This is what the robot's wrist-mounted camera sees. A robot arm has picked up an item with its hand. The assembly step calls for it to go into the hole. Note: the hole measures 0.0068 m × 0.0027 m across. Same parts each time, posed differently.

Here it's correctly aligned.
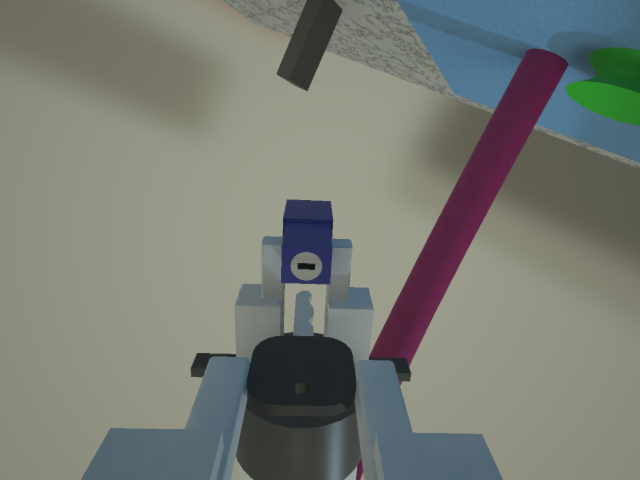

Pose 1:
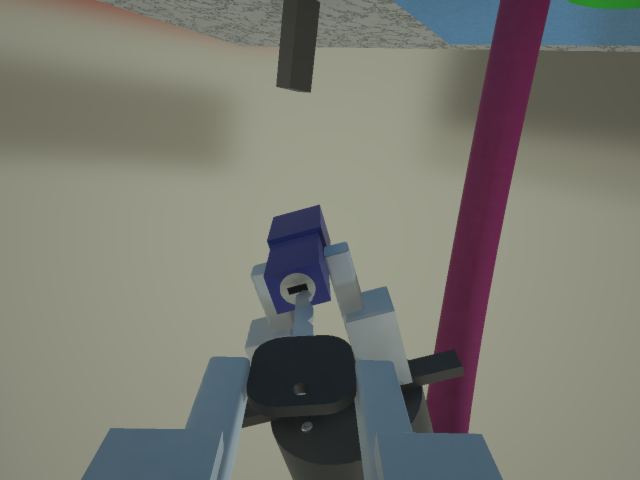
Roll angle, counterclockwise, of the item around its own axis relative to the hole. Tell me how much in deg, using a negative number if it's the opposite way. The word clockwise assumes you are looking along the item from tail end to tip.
-13
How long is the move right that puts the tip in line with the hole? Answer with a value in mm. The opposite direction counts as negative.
-2.7
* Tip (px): [305, 292]
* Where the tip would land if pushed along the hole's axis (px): [305, 292]
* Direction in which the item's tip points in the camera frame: [-0.03, -0.36, 0.93]

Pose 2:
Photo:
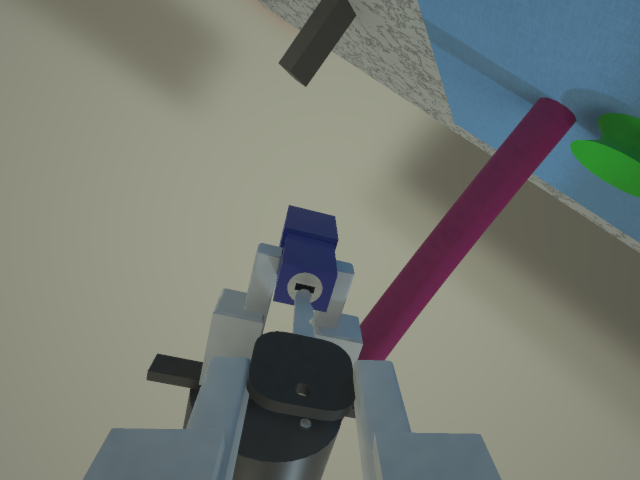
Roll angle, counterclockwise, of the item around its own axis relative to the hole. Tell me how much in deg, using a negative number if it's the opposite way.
0
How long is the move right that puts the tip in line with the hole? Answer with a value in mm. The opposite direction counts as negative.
0.0
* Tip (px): [304, 292]
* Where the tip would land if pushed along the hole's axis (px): [304, 288]
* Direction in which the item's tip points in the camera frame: [-0.04, -0.37, 0.93]

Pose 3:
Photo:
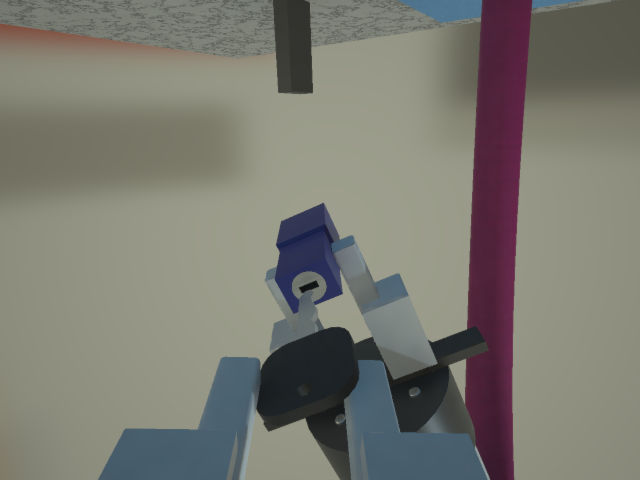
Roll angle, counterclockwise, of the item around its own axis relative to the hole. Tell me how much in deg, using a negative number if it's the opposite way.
0
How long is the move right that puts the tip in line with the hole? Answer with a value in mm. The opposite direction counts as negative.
0.0
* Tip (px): [308, 292]
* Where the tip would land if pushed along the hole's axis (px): [309, 286]
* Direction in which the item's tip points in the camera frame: [-0.03, -0.37, 0.93]

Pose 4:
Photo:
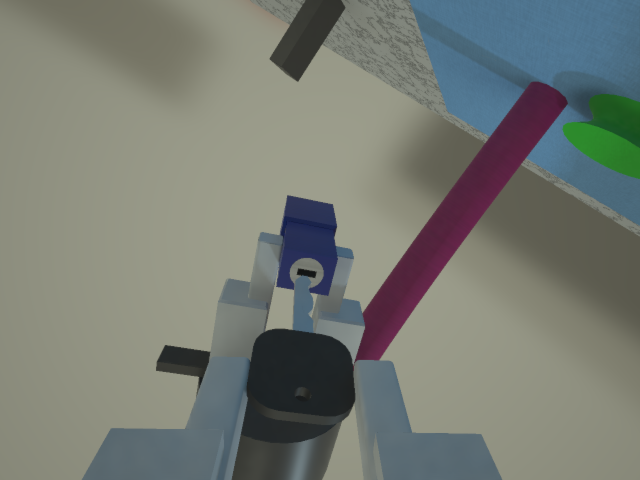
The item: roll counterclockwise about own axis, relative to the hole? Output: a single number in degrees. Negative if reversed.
0
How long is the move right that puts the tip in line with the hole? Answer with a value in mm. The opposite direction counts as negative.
+0.8
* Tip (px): [304, 278]
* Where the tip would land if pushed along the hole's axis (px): [304, 265]
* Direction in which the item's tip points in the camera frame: [-0.04, -0.50, 0.87]

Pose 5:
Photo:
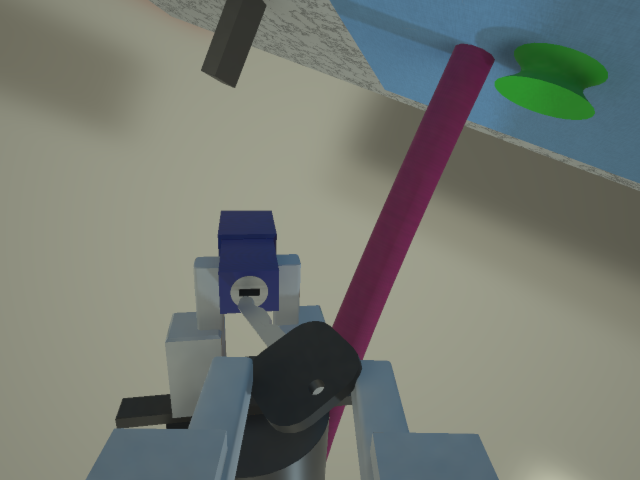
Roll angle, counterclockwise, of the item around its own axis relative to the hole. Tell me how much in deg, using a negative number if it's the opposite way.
+25
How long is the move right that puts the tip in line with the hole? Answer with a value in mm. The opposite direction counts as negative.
+2.0
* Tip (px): [243, 299]
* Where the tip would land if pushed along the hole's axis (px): [243, 297]
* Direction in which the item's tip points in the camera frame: [-0.53, -0.33, 0.78]

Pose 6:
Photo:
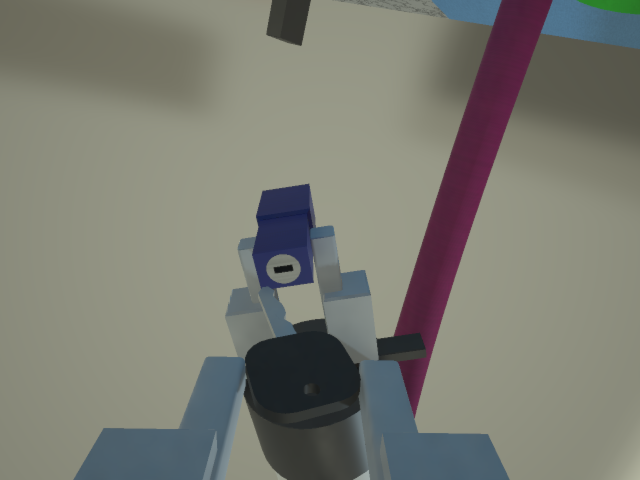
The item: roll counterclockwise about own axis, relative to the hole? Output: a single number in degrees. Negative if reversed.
-12
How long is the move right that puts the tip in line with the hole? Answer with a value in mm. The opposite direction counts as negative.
+5.3
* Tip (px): [265, 289]
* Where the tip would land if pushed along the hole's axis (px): [268, 271]
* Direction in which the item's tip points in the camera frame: [-0.35, -0.41, 0.84]

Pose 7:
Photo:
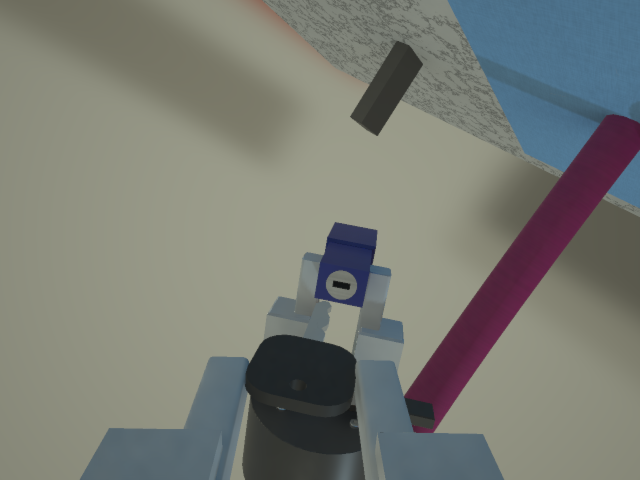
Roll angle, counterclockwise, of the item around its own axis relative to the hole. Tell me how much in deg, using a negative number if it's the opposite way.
0
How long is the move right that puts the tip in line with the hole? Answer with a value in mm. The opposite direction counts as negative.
+3.4
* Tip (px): [325, 303]
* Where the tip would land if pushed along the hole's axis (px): [333, 282]
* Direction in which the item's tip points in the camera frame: [0.13, -0.26, 0.95]
